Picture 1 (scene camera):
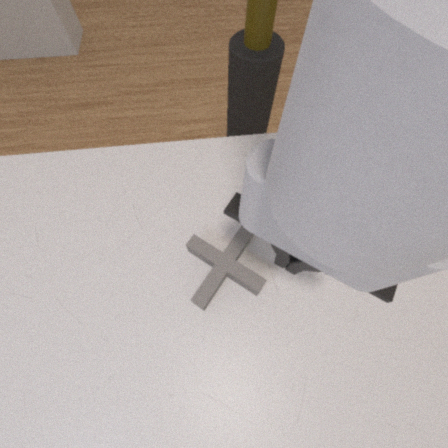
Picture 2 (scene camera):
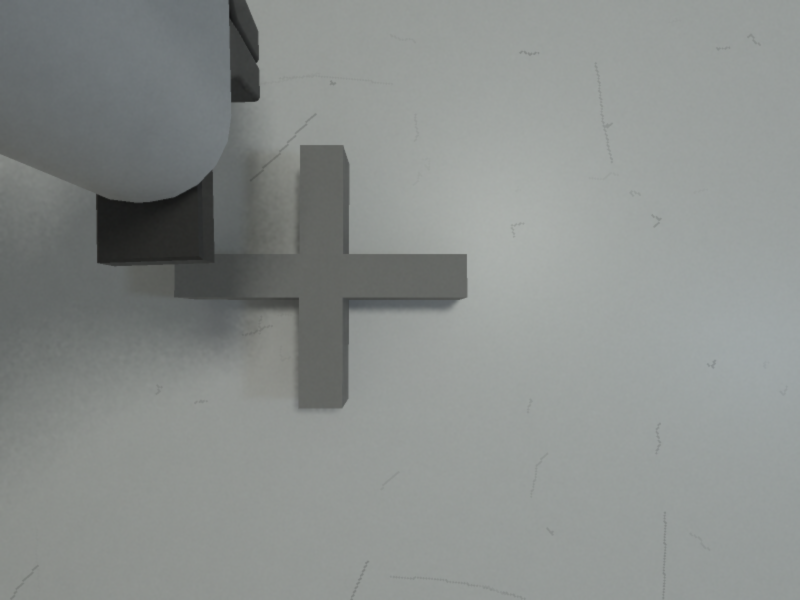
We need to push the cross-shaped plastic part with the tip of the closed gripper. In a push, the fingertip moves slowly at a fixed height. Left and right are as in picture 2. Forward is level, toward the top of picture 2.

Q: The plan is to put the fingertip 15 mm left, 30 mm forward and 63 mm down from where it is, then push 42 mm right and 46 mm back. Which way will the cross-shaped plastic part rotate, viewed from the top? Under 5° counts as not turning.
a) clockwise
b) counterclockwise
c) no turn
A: a
